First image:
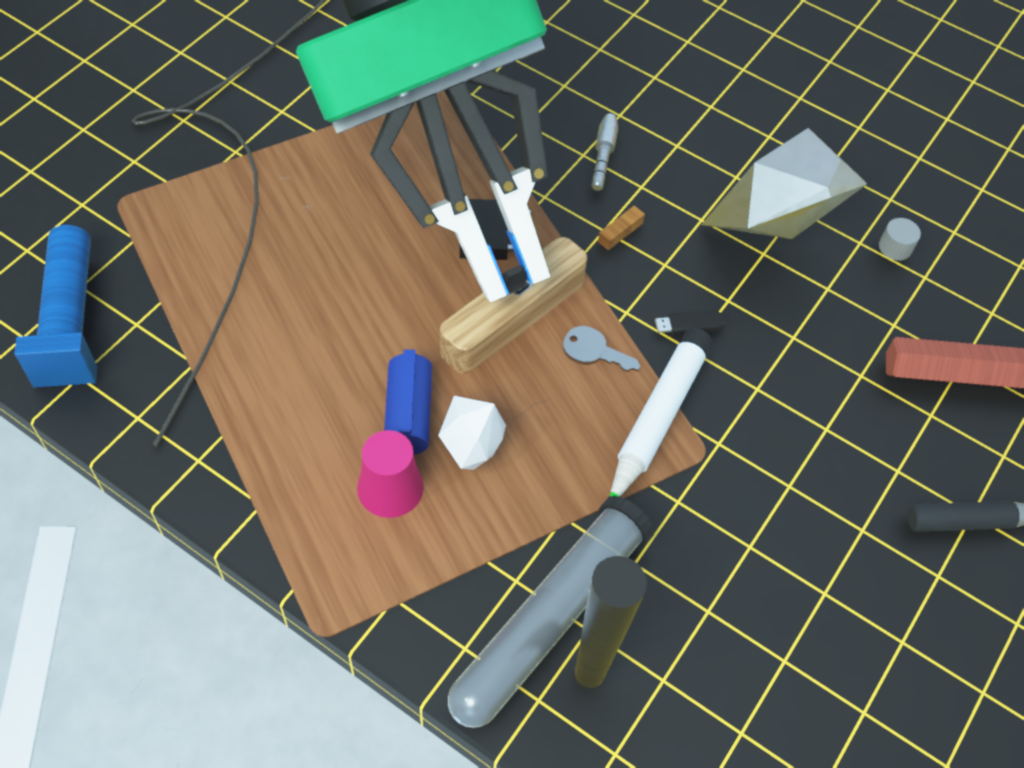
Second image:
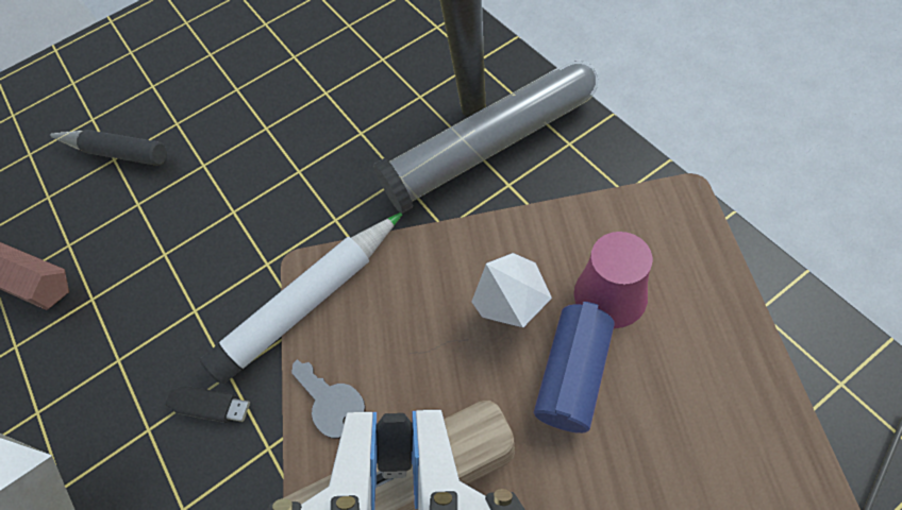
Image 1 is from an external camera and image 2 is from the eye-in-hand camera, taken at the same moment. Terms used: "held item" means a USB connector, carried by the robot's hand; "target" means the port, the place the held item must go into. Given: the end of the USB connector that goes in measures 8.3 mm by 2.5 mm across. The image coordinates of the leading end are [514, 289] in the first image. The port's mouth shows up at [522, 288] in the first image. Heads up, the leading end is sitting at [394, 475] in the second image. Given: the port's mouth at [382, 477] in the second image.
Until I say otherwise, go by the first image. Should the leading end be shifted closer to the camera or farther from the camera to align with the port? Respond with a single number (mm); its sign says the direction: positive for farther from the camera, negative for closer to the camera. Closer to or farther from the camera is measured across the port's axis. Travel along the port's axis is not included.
2.2
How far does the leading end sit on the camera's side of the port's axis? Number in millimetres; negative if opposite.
2.2
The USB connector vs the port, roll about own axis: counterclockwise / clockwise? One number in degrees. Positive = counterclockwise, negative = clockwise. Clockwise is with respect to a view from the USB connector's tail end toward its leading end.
-20
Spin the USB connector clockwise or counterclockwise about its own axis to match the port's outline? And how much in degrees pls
counterclockwise, 20 degrees
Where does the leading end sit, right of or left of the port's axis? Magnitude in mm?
left, 4.0 mm
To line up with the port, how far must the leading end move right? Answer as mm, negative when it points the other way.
4.0
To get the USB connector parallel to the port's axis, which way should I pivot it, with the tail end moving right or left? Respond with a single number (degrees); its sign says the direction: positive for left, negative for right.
-1
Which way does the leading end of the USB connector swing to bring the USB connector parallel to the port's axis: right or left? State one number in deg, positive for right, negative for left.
-1
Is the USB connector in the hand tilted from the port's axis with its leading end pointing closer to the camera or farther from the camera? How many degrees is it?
farther, 22 degrees
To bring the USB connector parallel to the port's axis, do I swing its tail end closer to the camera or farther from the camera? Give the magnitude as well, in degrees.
farther, 22 degrees
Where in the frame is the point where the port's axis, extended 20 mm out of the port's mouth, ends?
[524, 263]
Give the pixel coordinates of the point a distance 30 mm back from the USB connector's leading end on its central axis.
[514, 273]
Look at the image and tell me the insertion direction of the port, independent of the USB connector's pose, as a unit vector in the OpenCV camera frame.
[-0.05, 0.53, 0.85]
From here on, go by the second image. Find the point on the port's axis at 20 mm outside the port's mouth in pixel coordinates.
[368, 467]
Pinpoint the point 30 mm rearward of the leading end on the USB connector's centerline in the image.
[394, 426]
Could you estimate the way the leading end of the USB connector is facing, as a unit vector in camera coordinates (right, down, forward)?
[-0.06, 0.75, 0.66]
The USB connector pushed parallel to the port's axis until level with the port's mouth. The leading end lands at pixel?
[395, 475]
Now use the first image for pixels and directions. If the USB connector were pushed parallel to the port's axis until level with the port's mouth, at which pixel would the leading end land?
[514, 291]
